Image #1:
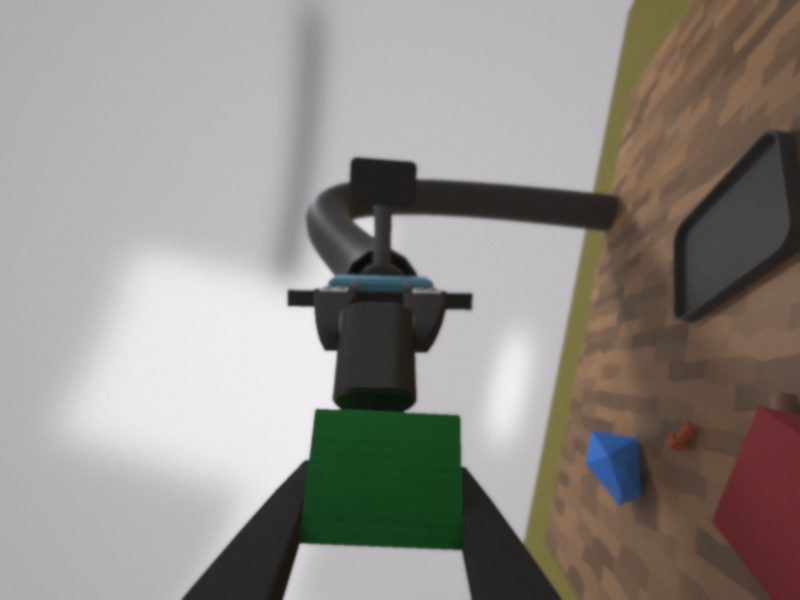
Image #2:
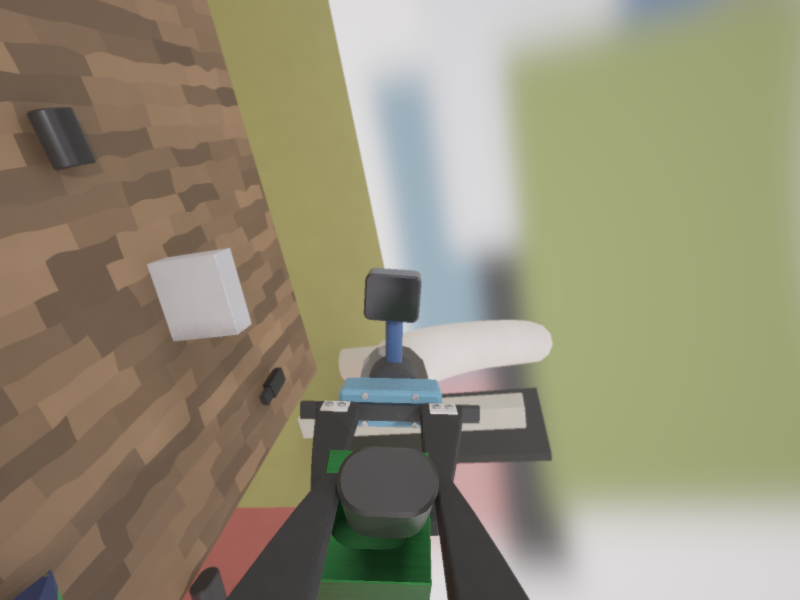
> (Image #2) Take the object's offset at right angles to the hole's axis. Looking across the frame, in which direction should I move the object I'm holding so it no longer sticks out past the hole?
To the left.
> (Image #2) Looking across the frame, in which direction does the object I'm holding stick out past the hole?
To the right.
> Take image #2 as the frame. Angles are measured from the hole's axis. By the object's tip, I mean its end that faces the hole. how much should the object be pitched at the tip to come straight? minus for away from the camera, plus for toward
+13.4°
